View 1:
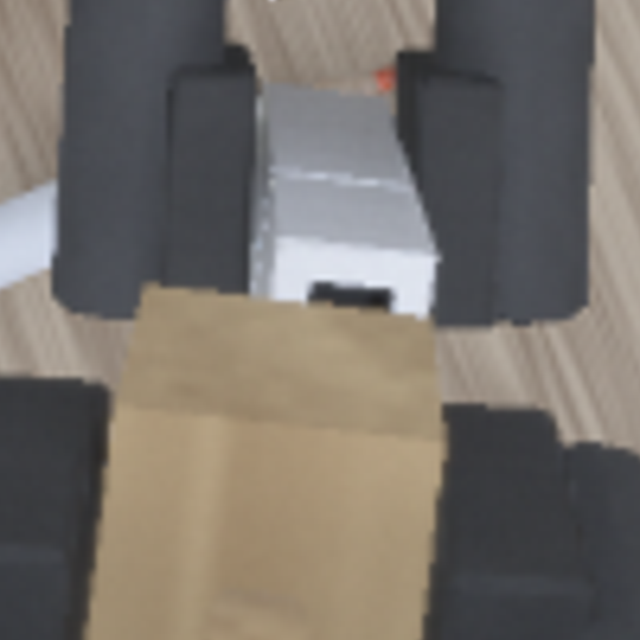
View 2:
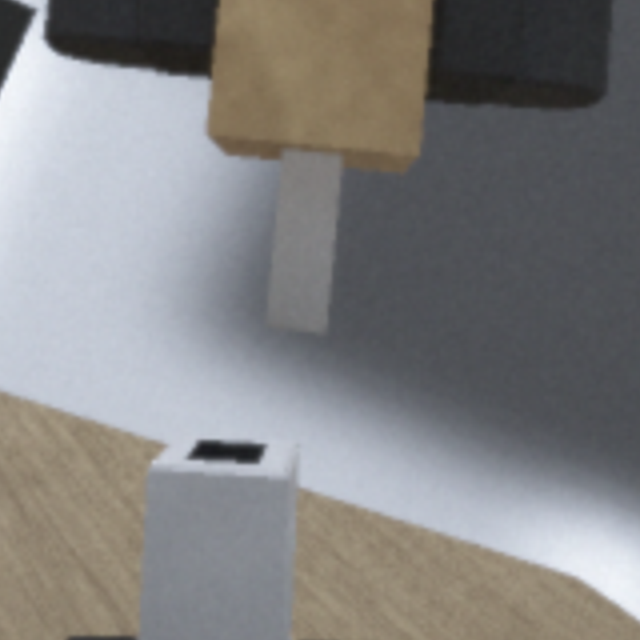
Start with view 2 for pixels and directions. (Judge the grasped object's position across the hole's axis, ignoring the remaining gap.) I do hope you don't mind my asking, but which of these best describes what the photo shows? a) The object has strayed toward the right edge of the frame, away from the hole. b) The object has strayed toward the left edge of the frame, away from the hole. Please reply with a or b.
a
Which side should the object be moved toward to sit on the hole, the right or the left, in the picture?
left
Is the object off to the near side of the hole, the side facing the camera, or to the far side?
near
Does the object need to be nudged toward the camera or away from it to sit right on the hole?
Away from it
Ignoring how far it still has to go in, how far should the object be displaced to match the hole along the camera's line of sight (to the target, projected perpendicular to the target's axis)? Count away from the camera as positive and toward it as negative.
+1.3 mm
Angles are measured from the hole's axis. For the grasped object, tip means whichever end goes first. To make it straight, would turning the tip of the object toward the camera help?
No
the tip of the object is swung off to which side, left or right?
left
